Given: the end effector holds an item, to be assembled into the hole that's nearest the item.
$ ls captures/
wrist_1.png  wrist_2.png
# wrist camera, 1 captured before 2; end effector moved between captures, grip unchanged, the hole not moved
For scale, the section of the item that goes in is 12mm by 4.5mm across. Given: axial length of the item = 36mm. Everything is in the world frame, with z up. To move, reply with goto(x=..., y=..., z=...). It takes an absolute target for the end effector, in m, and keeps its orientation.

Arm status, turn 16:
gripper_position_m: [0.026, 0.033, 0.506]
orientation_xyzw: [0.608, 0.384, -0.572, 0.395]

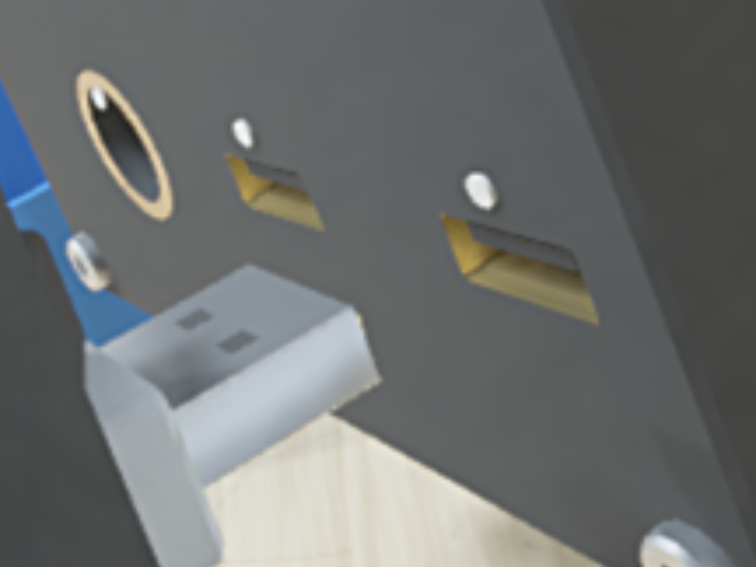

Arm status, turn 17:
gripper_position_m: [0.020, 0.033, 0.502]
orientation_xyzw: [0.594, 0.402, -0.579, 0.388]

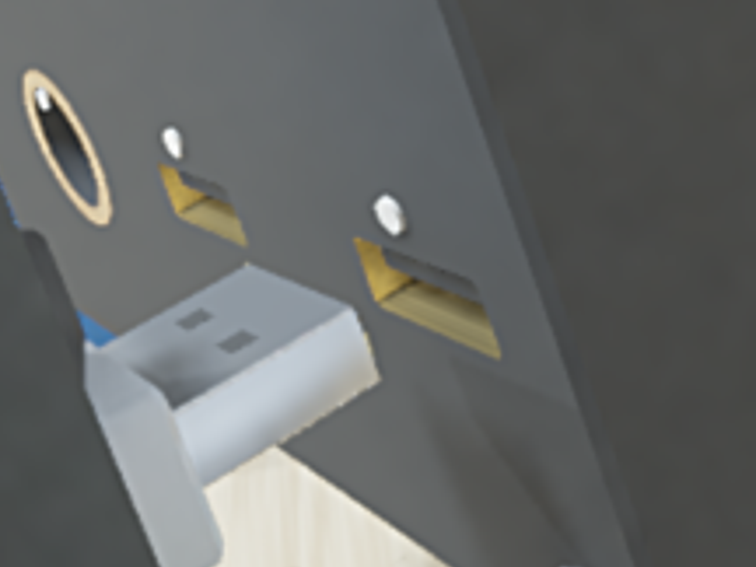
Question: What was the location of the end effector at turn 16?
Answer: [0.026, 0.033, 0.506]
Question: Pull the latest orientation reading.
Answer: [0.594, 0.402, -0.579, 0.388]
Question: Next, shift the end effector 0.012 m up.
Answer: goto(x=0.020, y=0.033, z=0.514)
